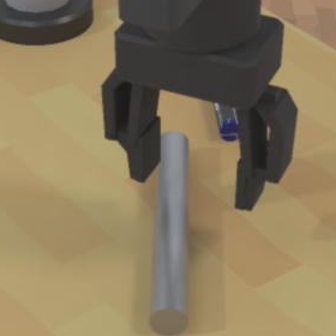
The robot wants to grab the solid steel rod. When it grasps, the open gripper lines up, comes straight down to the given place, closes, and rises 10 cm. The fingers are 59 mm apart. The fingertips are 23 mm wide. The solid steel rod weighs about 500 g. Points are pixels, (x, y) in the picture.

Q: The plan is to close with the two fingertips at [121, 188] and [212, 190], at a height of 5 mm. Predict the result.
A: It's held firmly, and lifts cleanly.
